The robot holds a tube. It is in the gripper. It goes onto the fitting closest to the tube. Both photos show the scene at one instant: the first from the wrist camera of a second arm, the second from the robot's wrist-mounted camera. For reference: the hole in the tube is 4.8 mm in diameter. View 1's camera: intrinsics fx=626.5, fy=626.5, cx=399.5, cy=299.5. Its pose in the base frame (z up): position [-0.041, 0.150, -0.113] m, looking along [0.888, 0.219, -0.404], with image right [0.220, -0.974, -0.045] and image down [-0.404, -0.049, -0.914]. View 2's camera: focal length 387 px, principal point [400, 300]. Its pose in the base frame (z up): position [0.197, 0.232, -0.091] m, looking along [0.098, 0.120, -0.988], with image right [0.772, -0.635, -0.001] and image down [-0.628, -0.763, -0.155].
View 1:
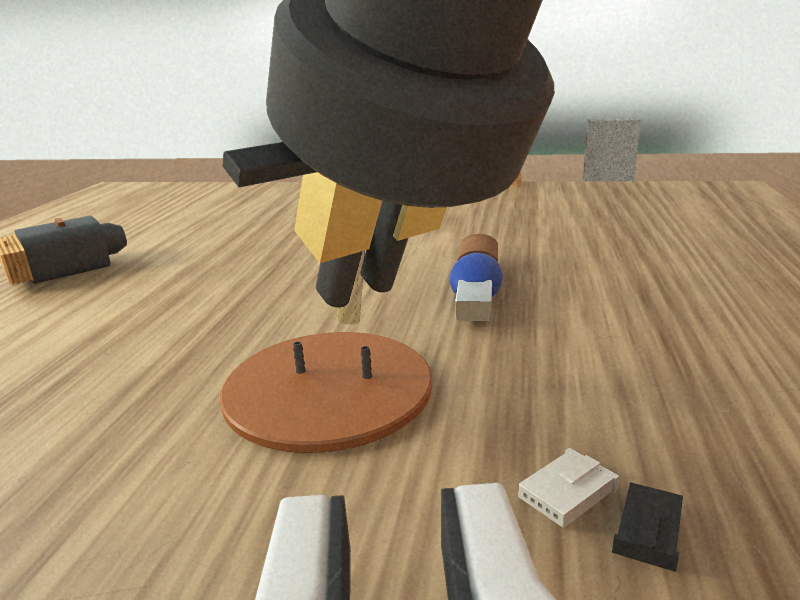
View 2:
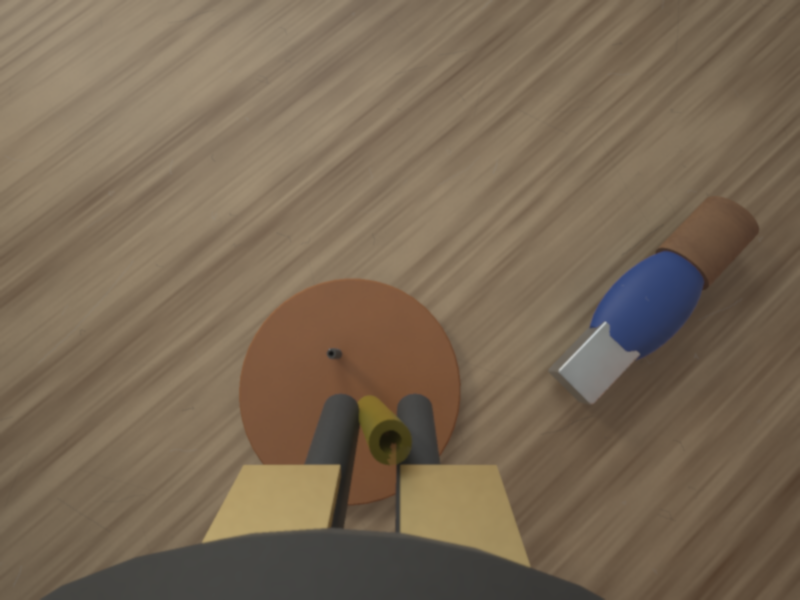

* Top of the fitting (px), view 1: [365, 347]
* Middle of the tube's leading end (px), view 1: [349, 320]
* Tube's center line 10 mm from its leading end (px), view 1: [350, 297]
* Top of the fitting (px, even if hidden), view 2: [382, 418]
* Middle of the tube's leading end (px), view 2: [369, 409]
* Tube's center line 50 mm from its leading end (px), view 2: [390, 441]
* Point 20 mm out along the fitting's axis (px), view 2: [379, 428]
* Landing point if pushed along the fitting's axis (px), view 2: [371, 405]
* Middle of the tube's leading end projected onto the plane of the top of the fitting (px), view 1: [351, 346]
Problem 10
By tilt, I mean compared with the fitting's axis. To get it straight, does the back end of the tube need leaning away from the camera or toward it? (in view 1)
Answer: Toward the camera
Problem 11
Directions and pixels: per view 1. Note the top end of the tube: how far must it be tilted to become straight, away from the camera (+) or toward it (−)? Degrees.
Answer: -5°
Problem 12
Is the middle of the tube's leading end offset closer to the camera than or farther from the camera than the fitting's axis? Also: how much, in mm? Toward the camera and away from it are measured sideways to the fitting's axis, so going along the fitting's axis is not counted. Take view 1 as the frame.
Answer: Farther, 2.0 mm
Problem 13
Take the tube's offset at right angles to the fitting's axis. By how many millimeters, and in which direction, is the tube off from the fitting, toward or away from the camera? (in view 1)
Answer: 2.0 mm away from the camera
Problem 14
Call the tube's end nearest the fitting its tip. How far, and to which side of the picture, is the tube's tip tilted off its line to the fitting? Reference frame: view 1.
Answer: 8° to the left
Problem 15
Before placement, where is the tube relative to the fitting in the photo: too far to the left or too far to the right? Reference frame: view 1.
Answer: It's too far to the left.
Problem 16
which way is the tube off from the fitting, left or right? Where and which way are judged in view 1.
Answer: left
